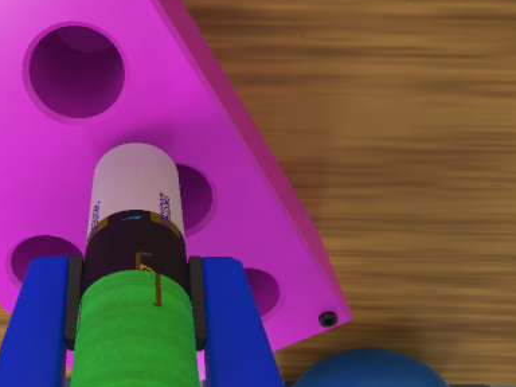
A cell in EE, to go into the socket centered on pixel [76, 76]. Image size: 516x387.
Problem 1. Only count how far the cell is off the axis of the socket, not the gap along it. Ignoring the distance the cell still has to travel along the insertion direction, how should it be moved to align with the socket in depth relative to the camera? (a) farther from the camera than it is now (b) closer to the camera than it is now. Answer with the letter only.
b

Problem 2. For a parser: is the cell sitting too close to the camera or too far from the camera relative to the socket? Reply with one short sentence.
It is too far from the camera.

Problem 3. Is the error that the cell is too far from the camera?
Yes

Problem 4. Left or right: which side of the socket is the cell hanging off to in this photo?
right
